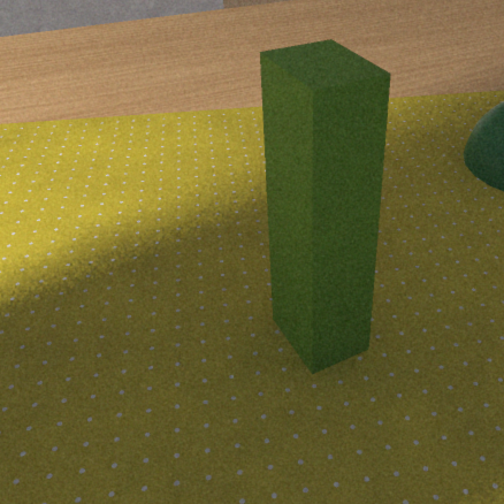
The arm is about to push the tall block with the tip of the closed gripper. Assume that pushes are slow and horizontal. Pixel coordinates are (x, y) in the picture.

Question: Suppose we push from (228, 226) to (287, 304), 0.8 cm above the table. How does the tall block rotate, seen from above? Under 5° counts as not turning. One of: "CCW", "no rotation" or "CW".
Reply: CCW
